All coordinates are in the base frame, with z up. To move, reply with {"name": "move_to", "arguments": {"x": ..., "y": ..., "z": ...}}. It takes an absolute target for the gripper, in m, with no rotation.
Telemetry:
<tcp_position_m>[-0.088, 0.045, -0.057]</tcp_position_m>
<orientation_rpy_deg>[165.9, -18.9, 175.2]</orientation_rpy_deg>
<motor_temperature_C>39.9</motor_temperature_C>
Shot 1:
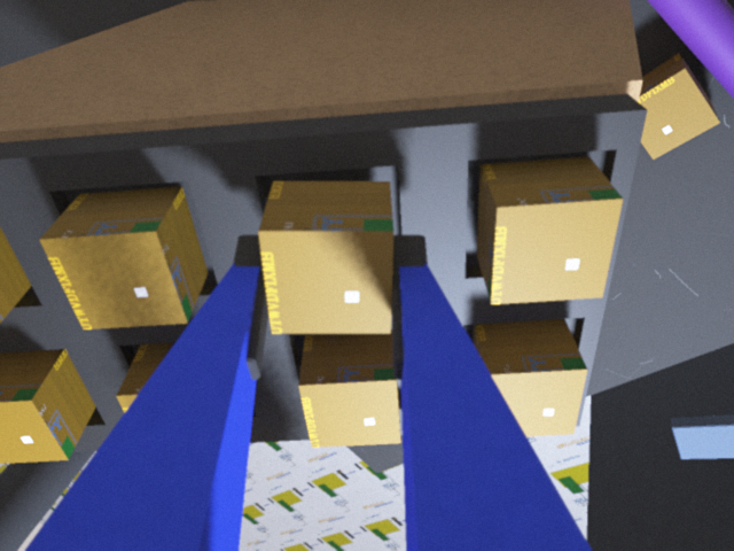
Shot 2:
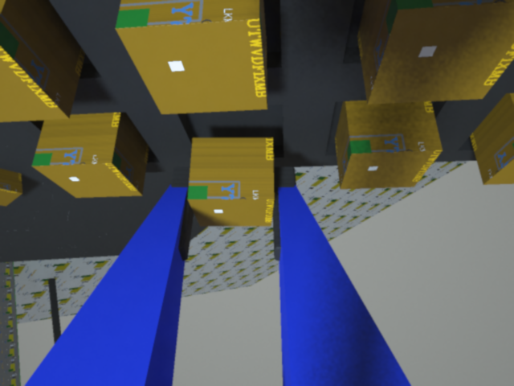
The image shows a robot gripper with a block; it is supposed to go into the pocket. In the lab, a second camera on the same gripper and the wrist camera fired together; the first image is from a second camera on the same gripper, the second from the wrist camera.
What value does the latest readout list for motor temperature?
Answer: 39.9 C

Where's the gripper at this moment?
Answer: [-0.088, 0.045, -0.057]
